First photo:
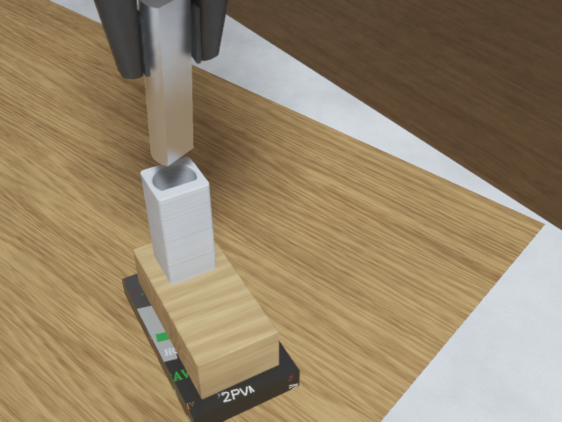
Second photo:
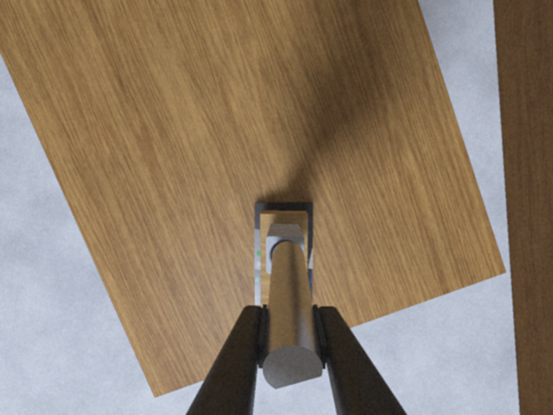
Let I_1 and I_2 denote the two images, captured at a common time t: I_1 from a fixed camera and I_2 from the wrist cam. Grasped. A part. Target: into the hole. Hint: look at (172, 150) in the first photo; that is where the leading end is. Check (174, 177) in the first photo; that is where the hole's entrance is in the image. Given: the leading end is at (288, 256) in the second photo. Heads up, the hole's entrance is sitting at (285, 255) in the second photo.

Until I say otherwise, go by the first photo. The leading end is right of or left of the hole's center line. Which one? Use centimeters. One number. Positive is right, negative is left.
0.05

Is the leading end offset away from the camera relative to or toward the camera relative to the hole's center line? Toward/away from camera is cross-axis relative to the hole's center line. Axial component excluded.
away

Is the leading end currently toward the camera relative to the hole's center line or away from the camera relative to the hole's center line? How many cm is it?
away, 0.27 cm

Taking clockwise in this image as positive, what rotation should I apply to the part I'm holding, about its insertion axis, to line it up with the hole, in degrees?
+21°

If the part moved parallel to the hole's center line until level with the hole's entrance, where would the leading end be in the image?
(175, 173)

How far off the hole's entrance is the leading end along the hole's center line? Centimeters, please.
1.16 cm

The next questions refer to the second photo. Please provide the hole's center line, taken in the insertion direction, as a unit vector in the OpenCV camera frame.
[0.01, -0.09, 1.00]

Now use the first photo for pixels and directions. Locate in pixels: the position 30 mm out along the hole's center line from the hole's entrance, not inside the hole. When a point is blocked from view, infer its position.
(166, 116)

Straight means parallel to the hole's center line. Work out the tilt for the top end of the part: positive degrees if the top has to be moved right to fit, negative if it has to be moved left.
-3°

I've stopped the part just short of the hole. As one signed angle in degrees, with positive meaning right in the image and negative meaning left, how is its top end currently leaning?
3°

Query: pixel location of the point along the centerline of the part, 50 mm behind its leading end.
(167, 52)

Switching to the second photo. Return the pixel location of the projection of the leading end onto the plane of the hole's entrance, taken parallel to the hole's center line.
(287, 251)

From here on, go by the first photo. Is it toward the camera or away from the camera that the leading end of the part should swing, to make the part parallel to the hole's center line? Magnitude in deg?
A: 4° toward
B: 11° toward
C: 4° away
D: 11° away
B

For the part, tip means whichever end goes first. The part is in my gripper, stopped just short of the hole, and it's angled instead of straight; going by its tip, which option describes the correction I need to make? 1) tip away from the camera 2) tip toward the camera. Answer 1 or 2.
2

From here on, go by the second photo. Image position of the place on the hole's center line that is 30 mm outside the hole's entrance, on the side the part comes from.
(286, 271)

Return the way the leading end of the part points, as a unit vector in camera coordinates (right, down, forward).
[0.02, -0.27, 0.96]
